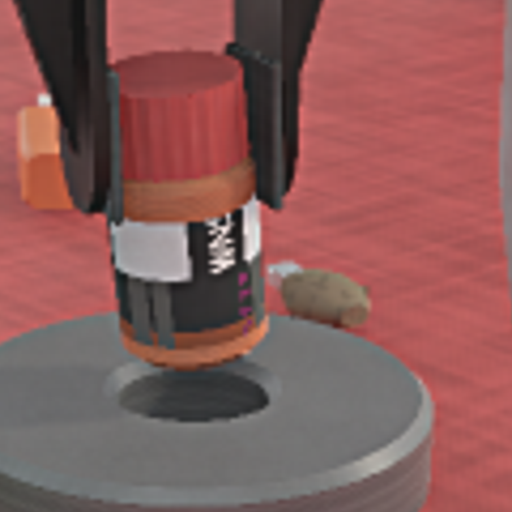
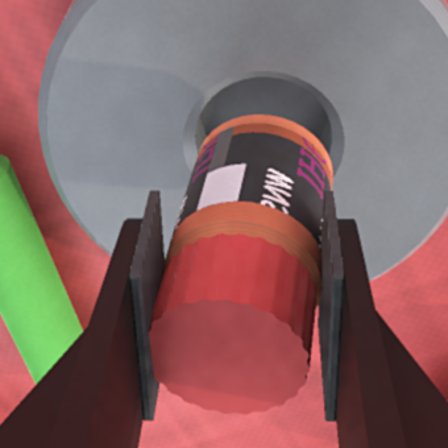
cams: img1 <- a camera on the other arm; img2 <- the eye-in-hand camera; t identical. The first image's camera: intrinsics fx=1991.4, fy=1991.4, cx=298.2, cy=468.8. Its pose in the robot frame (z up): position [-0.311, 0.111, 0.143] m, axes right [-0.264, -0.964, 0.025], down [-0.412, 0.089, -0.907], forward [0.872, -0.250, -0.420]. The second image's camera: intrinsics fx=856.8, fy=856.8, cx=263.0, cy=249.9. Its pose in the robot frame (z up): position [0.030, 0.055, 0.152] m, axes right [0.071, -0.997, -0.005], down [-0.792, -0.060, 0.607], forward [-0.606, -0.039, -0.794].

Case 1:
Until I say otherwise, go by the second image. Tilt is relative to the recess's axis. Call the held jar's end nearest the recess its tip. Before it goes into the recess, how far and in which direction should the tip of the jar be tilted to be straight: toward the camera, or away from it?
3° away from the camera
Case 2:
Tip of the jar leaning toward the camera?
Yes
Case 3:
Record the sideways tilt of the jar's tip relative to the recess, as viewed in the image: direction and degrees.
Right, 6°
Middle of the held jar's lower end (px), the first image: (195, 343)
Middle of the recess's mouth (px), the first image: (193, 386)
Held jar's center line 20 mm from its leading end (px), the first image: (182, 218)
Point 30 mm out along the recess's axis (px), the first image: (193, 192)
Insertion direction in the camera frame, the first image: [-0.02, 0.91, 0.42]
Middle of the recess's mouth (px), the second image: (263, 145)
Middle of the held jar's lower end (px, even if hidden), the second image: (265, 167)
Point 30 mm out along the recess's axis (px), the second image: (262, 257)
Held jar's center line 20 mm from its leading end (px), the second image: (249, 247)
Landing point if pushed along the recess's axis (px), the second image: (265, 145)
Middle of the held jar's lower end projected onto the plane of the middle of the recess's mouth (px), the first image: (195, 385)
